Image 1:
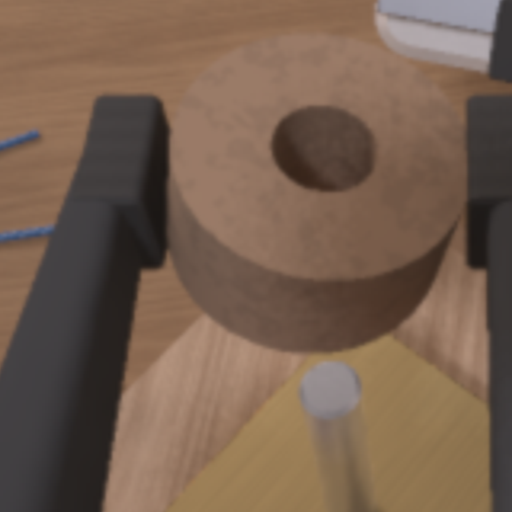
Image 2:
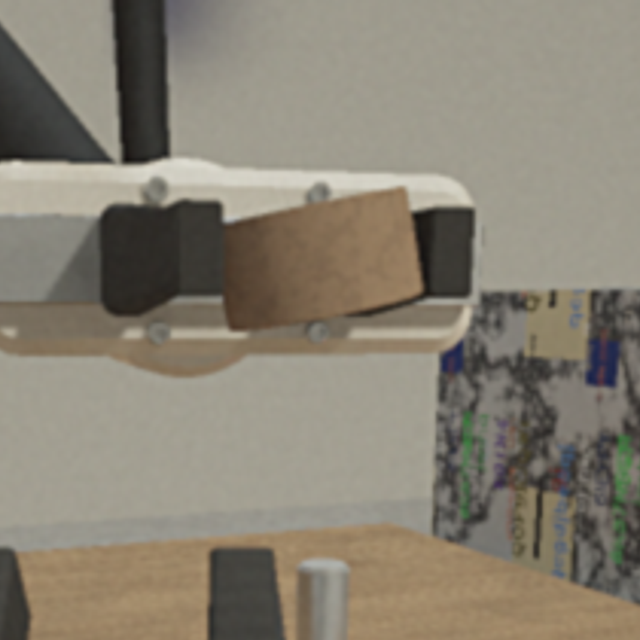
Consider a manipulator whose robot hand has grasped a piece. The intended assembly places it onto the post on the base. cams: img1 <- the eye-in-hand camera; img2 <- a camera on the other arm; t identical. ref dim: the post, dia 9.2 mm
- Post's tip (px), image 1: (330, 387)
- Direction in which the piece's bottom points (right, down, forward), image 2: [0.20, 0.94, 0.27]

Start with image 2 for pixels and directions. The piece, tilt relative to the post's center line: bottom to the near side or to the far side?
Far side
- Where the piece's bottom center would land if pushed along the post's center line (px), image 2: (319, 564)

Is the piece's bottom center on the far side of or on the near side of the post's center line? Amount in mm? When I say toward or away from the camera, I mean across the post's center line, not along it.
0.3 mm to the near side
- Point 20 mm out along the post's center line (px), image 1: (318, 322)
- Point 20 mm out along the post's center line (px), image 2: (325, 448)
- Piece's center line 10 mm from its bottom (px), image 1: (317, 183)
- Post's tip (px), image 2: (323, 563)
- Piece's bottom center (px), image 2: (324, 311)
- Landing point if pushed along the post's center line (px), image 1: (334, 386)
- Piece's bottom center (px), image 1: (307, 230)

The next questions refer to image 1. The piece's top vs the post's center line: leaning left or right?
Right

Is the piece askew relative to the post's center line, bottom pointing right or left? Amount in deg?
12° left
